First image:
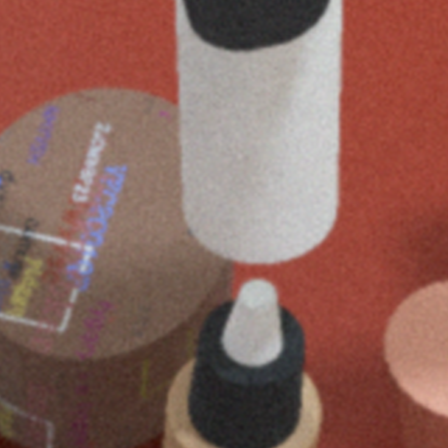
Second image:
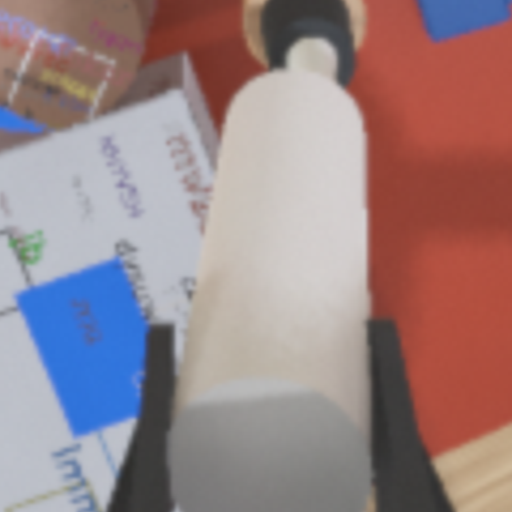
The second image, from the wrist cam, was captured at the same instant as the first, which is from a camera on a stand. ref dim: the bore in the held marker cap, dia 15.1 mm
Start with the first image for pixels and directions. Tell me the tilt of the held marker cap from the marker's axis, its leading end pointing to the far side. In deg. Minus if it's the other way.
-5

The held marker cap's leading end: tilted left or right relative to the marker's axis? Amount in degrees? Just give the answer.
5° right

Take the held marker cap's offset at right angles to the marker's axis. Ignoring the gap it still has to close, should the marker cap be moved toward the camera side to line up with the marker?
Yes

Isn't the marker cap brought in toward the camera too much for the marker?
No
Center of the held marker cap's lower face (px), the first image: (260, 207)
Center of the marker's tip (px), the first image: (258, 294)
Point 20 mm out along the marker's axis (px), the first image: (270, 194)
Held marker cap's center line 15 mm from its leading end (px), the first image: (259, 118)
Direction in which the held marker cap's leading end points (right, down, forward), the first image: [0.03, 0.65, 0.76]
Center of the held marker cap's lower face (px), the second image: (294, 132)
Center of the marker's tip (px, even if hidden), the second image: (317, 91)
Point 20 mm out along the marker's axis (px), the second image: (330, 163)
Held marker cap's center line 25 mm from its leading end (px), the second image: (284, 254)
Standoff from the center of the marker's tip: 12.1 mm
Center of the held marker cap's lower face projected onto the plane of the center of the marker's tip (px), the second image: (288, 91)
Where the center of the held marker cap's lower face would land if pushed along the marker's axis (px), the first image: (253, 267)
